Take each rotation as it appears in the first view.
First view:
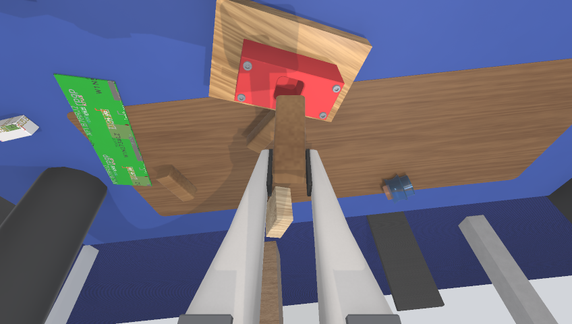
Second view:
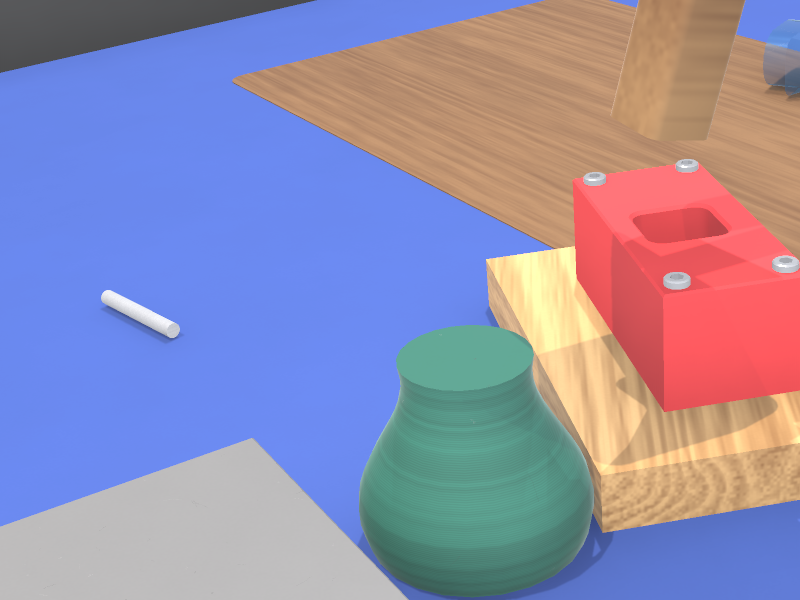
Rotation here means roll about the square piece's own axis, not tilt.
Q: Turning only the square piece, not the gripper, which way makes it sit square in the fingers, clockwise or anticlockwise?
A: Clockwise

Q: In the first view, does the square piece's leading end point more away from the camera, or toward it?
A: Away

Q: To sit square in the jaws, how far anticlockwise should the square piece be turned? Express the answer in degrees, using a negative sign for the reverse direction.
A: -2
